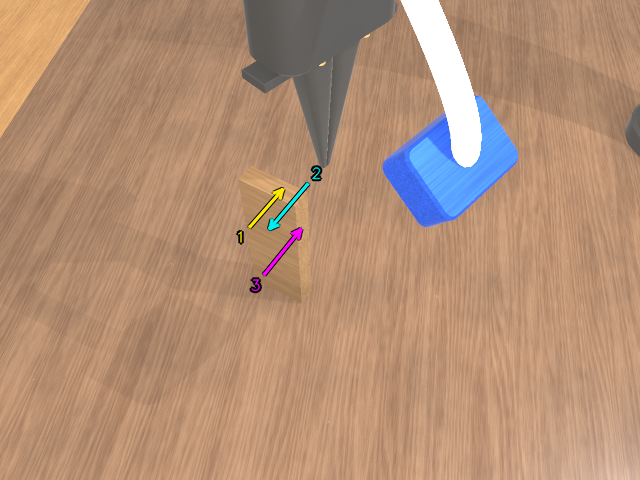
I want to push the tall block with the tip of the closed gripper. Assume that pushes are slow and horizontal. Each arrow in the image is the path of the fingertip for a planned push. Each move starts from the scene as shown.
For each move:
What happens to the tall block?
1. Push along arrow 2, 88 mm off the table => It starts to tip over.
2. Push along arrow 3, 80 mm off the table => It starts to tip over.
